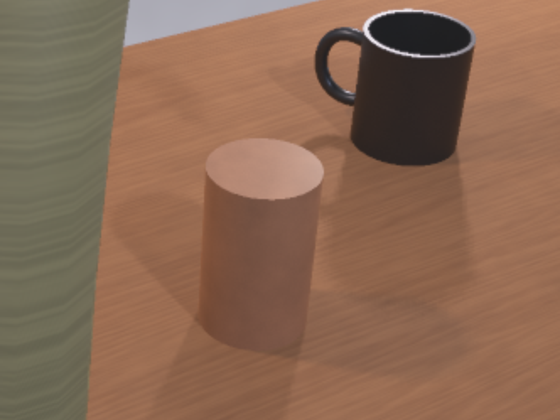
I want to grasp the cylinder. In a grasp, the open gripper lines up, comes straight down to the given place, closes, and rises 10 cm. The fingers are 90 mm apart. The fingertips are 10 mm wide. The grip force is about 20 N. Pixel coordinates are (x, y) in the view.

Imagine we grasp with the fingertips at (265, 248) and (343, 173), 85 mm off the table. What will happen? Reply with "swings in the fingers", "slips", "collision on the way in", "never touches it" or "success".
slips
